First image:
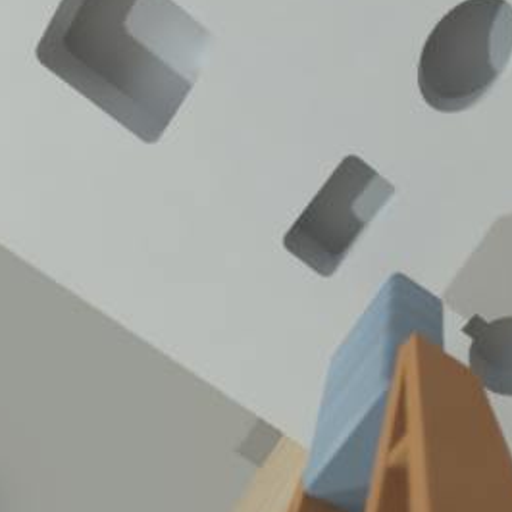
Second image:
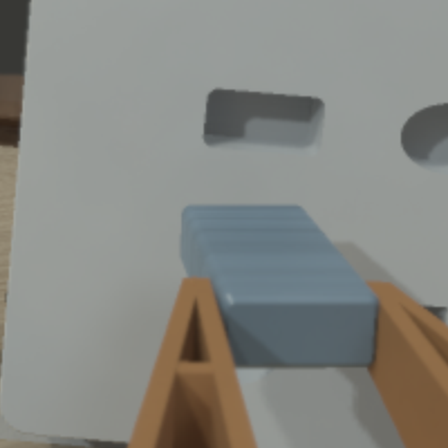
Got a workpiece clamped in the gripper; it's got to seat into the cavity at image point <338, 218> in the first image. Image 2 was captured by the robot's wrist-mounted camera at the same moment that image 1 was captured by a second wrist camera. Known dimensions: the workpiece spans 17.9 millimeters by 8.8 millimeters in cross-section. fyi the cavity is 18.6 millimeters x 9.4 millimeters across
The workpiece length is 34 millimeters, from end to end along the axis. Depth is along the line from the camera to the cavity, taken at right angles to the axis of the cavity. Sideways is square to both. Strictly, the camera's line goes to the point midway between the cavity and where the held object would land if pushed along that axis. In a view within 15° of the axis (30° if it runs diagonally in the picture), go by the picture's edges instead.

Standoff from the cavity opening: 14.0 mm
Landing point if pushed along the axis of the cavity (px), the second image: [230, 205]
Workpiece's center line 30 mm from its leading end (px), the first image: [374, 437]
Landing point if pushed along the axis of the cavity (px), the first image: [394, 292]

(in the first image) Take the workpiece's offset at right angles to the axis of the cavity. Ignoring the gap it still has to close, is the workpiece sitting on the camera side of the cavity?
No

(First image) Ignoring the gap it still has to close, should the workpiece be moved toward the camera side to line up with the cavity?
Yes
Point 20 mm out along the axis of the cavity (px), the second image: [286, 152]

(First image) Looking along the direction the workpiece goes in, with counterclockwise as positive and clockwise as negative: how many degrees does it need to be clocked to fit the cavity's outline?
-4°

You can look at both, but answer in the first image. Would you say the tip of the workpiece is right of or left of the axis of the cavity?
Right
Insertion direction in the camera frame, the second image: [0.00, -0.12, 0.99]

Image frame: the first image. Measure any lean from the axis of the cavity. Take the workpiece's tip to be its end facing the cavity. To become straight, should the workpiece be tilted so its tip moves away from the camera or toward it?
It should be tilted so its tip moves toward the camera.

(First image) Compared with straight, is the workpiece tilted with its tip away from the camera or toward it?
It's tilted with its tip away from the camera.
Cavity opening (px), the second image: [264, 122]
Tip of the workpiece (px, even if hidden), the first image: [386, 331]

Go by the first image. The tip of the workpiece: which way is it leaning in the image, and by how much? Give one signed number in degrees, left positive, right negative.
2°
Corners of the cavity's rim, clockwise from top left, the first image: [350, 149], [401, 192], [328, 281], [278, 243]
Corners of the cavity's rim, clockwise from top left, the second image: [208, 87], [326, 98], [319, 157], [201, 146]
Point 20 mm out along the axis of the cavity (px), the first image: [318, 269]
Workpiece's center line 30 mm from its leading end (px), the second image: [292, 318]
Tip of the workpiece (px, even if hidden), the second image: [241, 232]
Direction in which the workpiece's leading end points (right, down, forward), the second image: [-0.06, -0.14, 0.99]

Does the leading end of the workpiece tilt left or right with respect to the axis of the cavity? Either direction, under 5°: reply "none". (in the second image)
none

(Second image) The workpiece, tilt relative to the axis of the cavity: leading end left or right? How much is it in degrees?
Left, 3°
